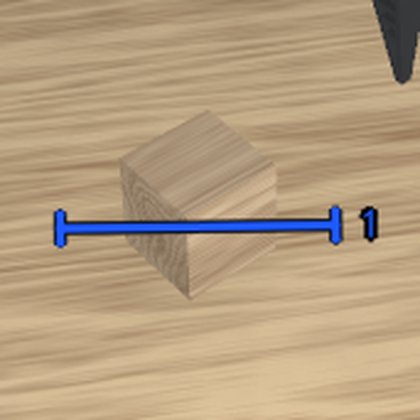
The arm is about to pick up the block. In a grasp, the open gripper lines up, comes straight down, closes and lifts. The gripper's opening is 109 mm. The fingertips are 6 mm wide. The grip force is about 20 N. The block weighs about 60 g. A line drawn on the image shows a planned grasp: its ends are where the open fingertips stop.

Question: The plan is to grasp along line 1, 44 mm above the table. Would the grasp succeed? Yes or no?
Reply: No
